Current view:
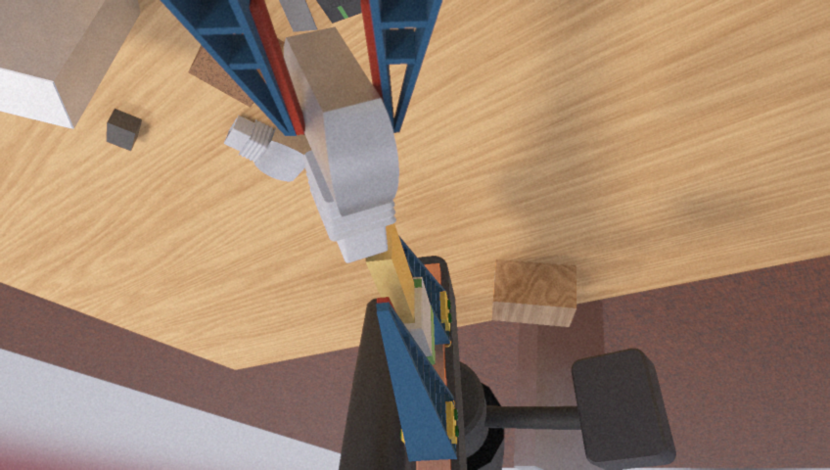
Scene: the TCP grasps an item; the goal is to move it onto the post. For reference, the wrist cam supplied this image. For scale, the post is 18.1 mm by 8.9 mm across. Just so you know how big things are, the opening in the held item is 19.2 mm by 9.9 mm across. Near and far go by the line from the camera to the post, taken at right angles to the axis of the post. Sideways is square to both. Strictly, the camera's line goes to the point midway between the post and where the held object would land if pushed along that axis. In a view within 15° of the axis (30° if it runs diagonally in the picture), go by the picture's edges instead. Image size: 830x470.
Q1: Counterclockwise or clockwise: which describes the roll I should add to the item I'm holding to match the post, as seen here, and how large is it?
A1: Clockwise, 22°.

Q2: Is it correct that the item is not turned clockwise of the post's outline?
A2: Yes

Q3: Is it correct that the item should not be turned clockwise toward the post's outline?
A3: No

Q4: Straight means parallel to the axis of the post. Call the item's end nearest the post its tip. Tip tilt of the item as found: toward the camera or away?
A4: As found, the tip is tilted 5° toward the camera.

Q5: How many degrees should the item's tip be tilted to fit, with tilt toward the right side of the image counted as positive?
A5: 10°

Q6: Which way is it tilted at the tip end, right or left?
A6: left

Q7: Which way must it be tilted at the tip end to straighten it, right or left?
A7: right

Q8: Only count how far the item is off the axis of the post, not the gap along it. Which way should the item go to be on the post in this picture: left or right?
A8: right

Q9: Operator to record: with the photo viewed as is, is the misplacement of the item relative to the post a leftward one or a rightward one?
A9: Leftward

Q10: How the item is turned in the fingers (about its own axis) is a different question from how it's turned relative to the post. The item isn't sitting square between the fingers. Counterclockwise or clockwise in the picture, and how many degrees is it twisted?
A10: Counterclockwise, 22°

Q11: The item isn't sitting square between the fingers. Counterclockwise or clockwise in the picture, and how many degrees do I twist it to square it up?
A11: Clockwise, 22°

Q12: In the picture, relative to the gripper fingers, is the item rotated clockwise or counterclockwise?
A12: It's rotated counterclockwise.

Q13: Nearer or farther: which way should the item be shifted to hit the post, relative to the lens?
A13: Farther

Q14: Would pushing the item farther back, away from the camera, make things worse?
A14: No
